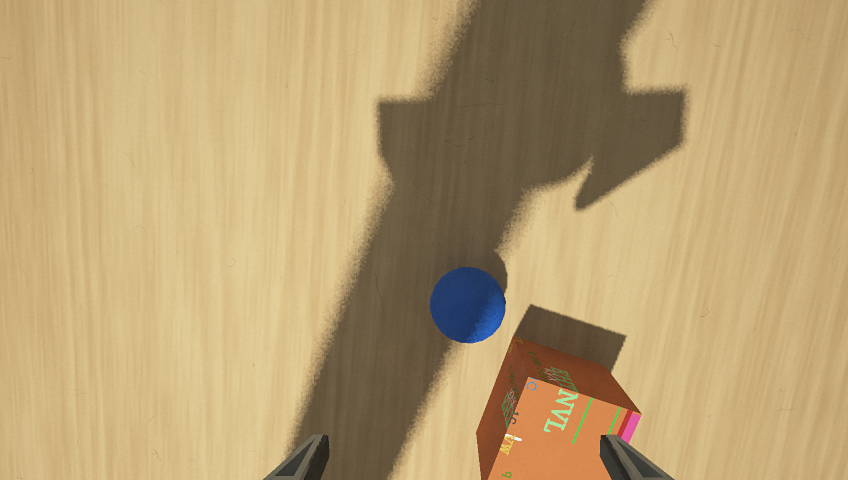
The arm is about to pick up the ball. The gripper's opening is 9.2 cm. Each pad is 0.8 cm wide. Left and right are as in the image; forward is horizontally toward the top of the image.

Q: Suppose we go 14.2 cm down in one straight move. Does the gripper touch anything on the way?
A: No
